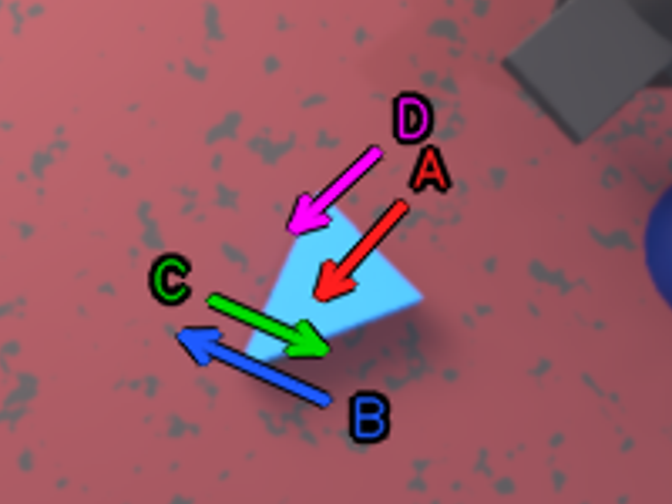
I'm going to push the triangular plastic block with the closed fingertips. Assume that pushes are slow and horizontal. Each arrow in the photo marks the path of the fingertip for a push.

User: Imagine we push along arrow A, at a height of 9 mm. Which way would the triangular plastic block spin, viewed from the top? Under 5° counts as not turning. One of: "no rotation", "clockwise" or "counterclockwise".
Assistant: no rotation
